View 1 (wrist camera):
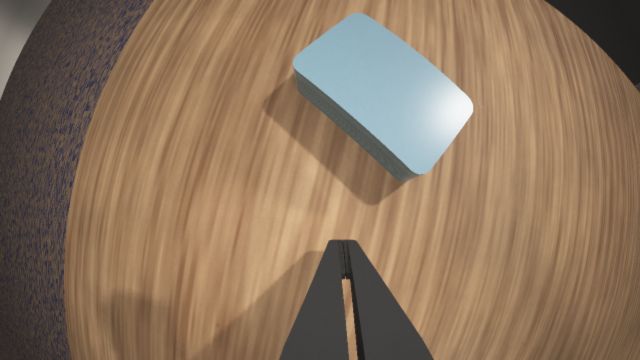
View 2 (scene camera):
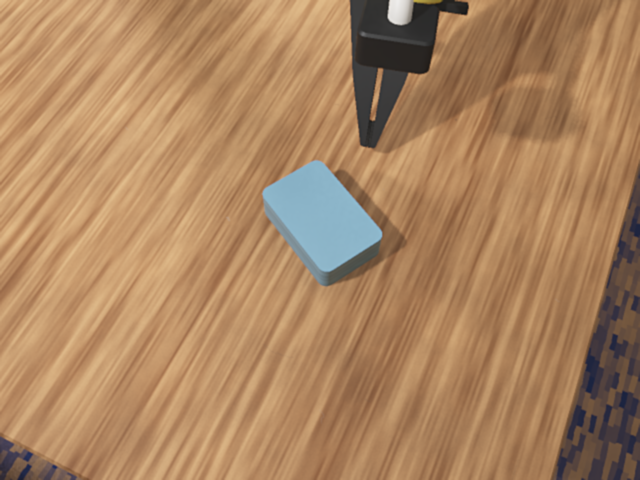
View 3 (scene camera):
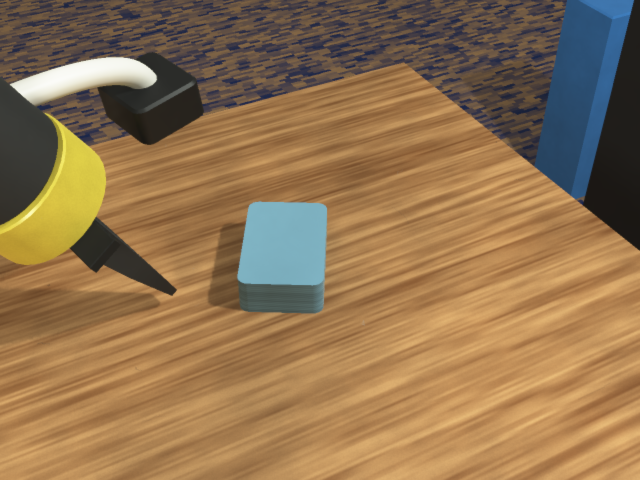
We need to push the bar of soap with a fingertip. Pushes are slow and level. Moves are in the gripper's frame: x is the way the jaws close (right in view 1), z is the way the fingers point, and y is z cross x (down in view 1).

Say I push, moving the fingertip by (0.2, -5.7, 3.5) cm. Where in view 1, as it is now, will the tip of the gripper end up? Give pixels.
(346, 101)

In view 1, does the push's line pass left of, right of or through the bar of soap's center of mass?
Left of it

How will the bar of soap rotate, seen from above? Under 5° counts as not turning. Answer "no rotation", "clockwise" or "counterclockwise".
clockwise

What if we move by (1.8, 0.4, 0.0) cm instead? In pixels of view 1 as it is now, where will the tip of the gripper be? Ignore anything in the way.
(380, 249)
